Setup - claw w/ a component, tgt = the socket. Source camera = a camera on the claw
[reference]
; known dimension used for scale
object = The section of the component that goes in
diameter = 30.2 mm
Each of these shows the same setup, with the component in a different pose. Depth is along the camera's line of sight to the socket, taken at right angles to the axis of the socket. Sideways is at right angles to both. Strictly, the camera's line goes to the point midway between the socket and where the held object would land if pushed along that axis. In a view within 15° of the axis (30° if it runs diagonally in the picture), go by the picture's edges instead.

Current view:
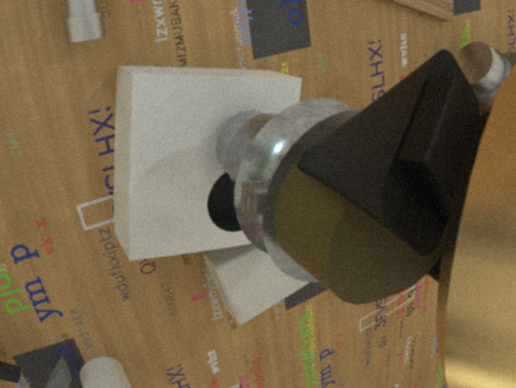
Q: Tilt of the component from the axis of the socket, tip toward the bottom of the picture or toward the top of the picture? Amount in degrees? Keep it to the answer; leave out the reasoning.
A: 1.1° up

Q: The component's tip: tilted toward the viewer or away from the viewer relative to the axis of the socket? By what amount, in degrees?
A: 0.4° away
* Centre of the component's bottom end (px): (247, 143)
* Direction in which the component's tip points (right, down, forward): [-0.46, -0.20, 0.86]
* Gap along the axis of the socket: 3 mm

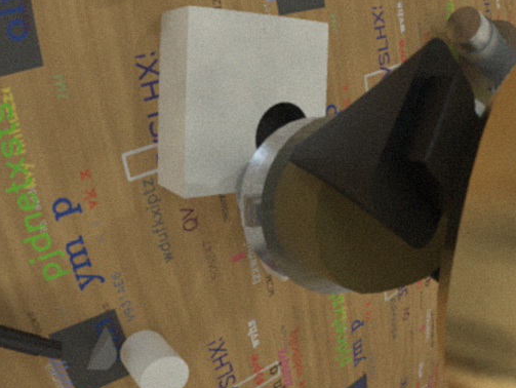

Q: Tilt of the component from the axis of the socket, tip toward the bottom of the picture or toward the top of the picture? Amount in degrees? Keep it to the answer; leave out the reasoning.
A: 4.5° down

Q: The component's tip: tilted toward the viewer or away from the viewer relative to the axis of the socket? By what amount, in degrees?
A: 15.9° away
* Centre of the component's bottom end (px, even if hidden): (266, 189)
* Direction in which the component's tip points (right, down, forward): [-0.35, 0.09, 0.93]
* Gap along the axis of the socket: 7 mm

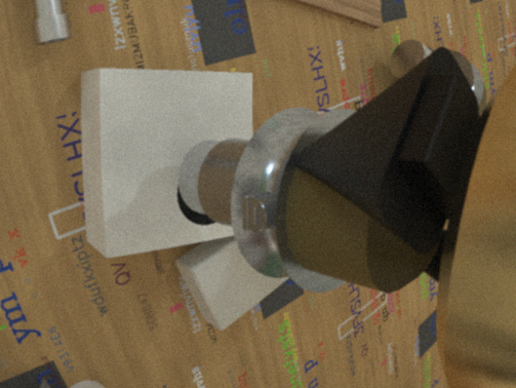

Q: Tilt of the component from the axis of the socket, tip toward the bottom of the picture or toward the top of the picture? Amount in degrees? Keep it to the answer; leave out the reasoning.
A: 1.6° down

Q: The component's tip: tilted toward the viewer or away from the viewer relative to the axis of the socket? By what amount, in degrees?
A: 6.4° toward
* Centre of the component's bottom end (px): (207, 176)
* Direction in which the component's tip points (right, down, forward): [-0.69, -0.01, 0.72]
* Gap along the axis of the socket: 20 mm

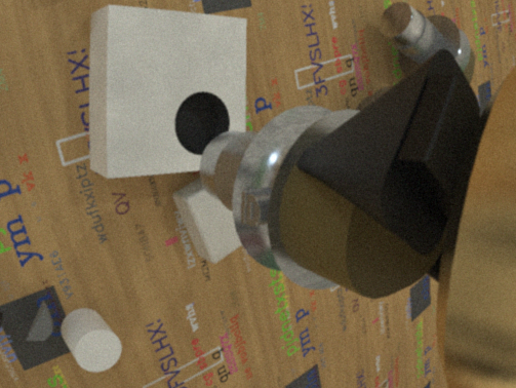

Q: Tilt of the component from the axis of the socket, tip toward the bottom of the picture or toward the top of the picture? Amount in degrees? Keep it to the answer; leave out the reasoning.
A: 2.6° up

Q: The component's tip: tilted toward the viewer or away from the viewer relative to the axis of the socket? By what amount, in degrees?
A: 0.9° away
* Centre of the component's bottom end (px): (229, 166)
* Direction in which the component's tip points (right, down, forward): [-0.57, -0.07, 0.82]
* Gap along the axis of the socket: 39 mm

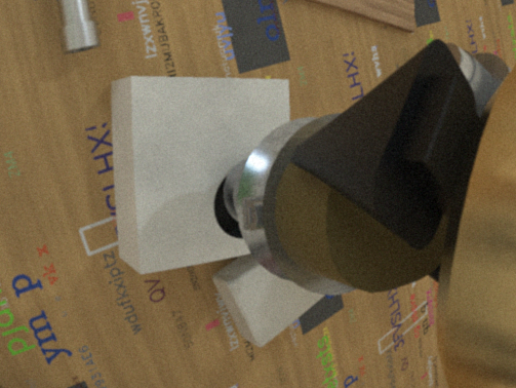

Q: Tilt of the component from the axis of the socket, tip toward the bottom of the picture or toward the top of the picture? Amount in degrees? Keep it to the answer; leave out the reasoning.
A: 0.8° down

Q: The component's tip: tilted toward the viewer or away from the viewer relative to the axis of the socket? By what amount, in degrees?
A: 8.9° away
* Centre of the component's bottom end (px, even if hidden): (254, 191)
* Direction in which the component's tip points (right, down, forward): [-0.43, 0.10, 0.90]
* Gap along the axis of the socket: 4 mm

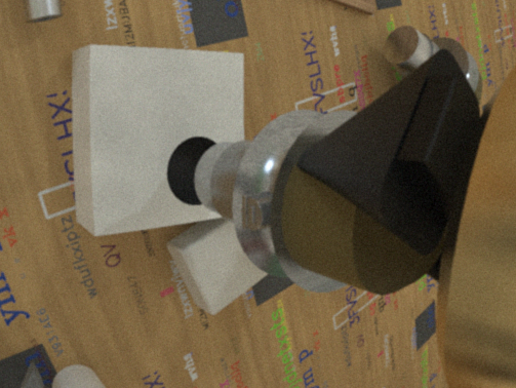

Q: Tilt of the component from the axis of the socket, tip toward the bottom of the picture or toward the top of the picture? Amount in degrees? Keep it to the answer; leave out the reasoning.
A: 0.0°

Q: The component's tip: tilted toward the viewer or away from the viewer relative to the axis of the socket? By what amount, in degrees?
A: 0.0°
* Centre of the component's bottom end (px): (224, 177)
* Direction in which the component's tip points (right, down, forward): [-0.60, 0.00, 0.80]
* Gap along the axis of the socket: 21 mm

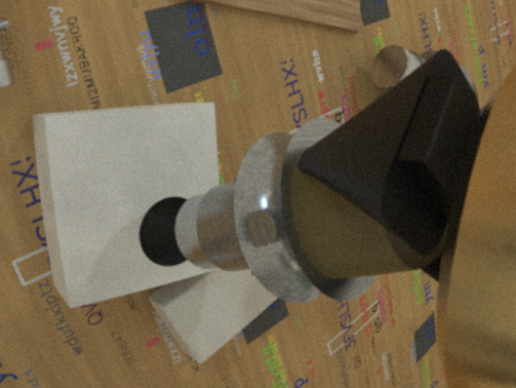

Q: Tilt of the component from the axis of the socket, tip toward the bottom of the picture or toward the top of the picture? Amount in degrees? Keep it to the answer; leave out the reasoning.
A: 20.6° down

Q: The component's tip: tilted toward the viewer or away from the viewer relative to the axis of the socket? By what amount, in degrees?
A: 1.0° toward
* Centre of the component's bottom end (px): (203, 232)
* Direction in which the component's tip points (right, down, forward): [-0.72, 0.30, 0.63]
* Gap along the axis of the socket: 21 mm

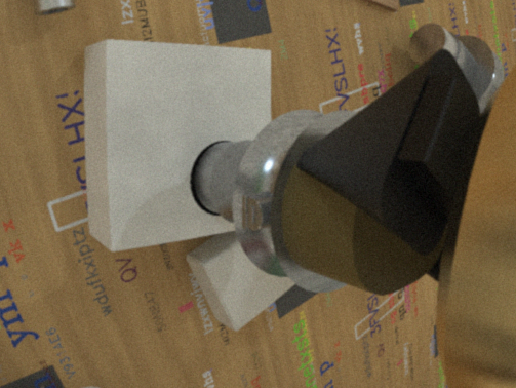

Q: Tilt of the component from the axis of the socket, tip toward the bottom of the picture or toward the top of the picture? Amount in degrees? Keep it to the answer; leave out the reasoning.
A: 0.0°

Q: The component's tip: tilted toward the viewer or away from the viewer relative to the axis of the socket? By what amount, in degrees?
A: 0.0°
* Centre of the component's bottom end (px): (224, 177)
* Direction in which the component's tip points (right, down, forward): [-0.60, 0.00, 0.80]
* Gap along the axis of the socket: 0 mm
